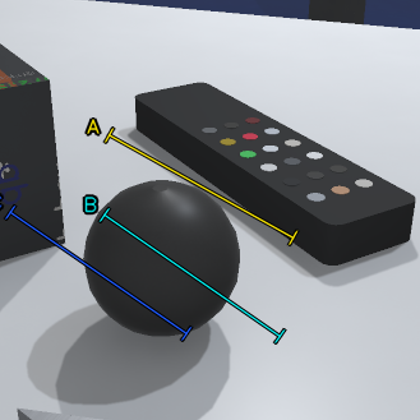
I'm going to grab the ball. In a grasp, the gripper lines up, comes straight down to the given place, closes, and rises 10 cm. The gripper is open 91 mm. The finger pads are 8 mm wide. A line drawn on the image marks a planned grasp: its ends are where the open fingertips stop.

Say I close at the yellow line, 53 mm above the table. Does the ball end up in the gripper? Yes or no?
No
